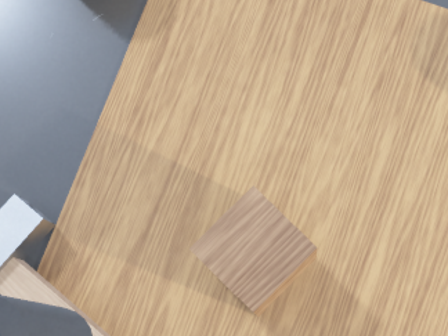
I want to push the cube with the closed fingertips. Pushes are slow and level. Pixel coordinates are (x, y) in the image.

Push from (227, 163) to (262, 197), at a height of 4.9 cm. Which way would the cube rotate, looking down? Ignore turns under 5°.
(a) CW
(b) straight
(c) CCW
a
